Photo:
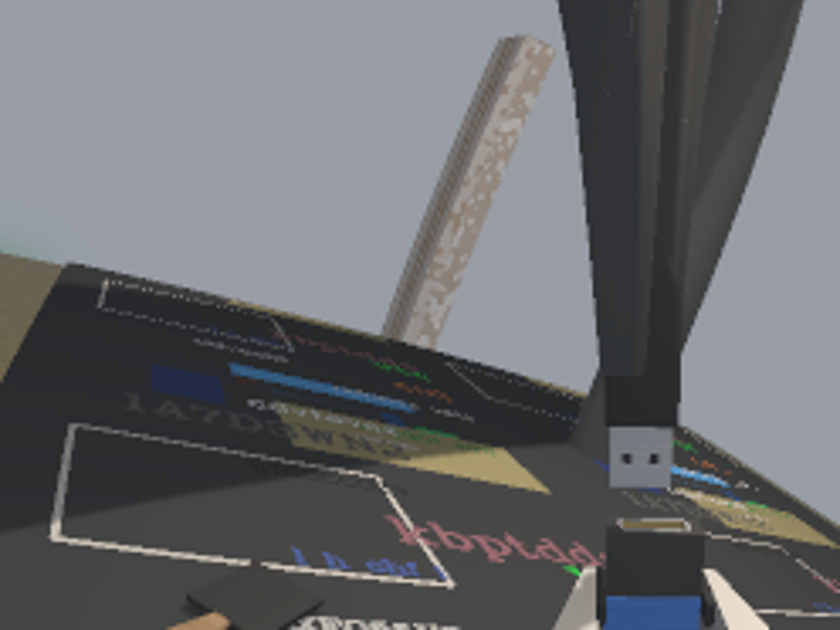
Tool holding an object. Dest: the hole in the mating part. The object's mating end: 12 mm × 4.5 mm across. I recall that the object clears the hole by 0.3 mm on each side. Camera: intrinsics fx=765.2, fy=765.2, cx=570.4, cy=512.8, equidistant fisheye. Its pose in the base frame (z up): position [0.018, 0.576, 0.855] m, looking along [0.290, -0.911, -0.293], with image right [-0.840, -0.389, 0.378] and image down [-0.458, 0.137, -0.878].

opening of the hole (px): (654, 525)
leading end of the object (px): (639, 485)
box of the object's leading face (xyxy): [608, 482, 670, 488]
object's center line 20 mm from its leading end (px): (642, 383)
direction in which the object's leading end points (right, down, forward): [-0.01, 0.97, 0.23]
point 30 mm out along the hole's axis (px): (660, 372)
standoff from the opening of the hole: 7 mm
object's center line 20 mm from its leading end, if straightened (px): (642, 384)
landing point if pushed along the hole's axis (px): (638, 521)
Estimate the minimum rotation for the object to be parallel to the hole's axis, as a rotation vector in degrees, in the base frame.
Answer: [-3, -1, 1]
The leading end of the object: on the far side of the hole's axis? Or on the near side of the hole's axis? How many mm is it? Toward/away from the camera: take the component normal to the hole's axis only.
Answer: Hard to tell from this view: somewhere between 7 mm to the near side and 3 mm to the far side. A closer look or another angle would help.
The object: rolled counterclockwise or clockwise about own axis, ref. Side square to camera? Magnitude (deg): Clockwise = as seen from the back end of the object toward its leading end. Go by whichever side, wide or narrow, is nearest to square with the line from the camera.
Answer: counterclockwise, 2 degrees
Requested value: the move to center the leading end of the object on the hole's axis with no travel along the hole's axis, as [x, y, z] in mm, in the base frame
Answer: [-3.4, 0.7, 1.2]
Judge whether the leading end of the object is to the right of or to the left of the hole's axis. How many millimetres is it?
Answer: left, 3 mm
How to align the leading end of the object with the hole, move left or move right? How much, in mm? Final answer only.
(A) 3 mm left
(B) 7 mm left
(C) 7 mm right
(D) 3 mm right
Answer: D
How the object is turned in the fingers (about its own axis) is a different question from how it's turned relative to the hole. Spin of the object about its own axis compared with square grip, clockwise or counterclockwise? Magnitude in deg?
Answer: counterclockwise, 24 degrees
